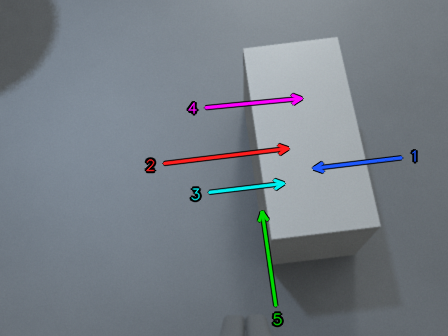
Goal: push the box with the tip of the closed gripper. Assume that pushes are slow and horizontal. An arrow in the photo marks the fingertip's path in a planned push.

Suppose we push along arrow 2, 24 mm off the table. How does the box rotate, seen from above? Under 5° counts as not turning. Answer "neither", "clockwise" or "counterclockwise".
neither
